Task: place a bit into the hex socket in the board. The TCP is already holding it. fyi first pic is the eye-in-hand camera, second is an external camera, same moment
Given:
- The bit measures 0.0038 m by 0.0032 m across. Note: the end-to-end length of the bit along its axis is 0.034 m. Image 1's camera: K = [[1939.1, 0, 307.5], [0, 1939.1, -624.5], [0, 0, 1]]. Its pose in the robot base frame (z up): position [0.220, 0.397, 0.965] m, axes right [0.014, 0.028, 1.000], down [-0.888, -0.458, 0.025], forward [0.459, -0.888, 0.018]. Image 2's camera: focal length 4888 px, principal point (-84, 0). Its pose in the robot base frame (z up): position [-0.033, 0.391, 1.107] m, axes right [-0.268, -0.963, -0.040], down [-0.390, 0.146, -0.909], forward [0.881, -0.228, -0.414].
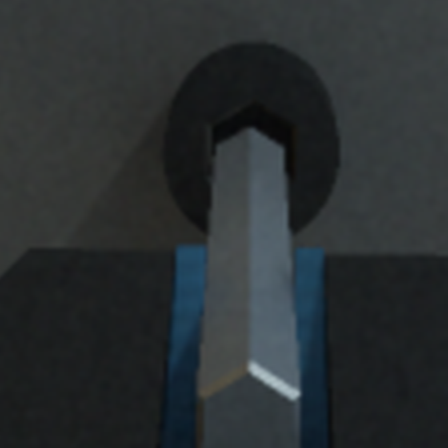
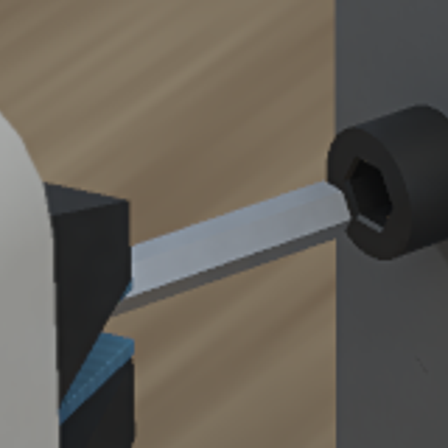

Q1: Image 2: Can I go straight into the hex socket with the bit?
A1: Yes. It's lined up and straight, so slide it straight in.
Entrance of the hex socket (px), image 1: (251, 153)
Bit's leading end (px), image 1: (248, 166)
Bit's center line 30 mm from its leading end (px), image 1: (248, 386)
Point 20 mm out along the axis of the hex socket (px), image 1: (248, 267)
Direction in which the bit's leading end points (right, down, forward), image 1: [-0.03, 0.16, 0.99]
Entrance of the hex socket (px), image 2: (368, 194)
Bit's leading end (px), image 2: (335, 207)
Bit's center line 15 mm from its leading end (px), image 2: (144, 274)
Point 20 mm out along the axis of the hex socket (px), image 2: (111, 283)
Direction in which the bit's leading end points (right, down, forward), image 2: [0.83, -0.25, 0.49]
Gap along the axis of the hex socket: 2.7 mm
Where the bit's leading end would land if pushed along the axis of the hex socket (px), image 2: (368, 196)
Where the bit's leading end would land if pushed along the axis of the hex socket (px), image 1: (249, 154)
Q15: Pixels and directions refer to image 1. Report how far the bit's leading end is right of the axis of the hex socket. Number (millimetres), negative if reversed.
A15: -0.1
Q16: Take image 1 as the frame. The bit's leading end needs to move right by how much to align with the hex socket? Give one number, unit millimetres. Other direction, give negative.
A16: 0.1
